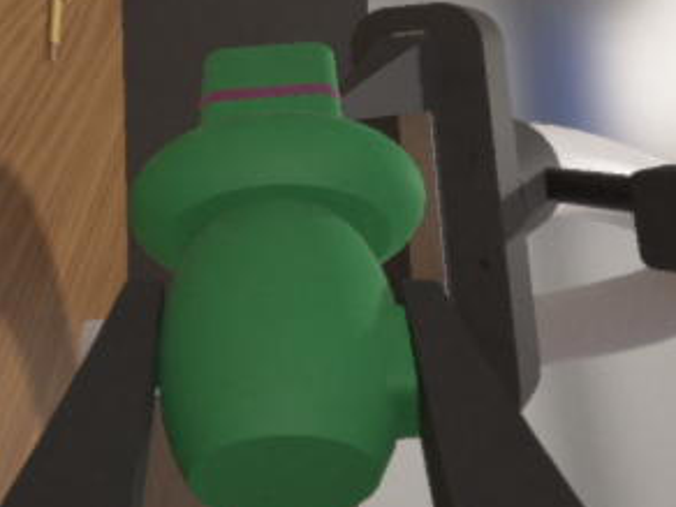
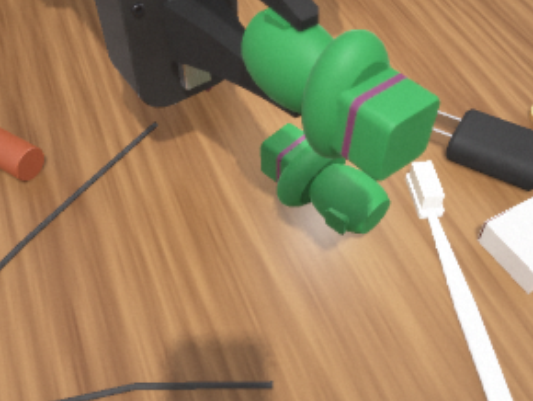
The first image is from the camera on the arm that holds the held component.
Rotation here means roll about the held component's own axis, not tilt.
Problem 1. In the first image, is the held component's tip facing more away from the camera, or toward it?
away

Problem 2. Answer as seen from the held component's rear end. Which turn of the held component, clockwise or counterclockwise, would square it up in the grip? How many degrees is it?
clockwise, 5 degrees

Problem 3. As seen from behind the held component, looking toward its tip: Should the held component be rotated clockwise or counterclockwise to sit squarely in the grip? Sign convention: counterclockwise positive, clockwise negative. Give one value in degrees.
-5
